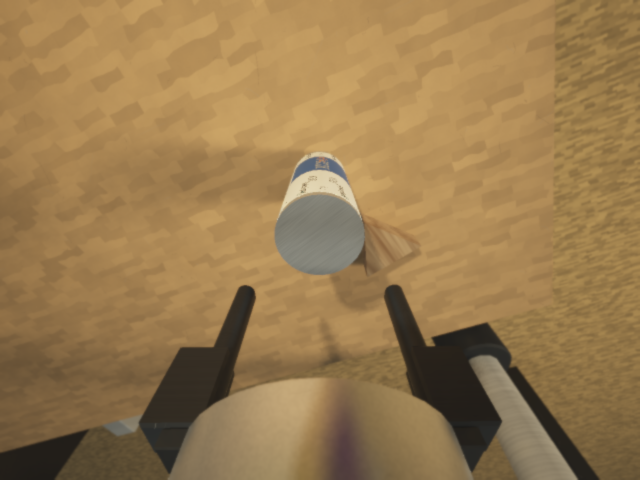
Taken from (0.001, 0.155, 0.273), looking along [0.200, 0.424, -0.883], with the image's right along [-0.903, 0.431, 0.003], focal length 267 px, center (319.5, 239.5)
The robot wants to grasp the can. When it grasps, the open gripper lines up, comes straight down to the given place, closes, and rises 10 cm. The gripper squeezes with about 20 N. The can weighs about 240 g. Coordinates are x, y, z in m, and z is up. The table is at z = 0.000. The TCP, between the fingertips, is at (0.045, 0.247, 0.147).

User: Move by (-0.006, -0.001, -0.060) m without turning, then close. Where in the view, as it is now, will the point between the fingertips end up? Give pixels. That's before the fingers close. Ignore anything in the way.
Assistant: (325, 240)

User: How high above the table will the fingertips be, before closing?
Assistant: 0.087 m

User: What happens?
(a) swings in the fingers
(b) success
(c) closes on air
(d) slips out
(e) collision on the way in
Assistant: d
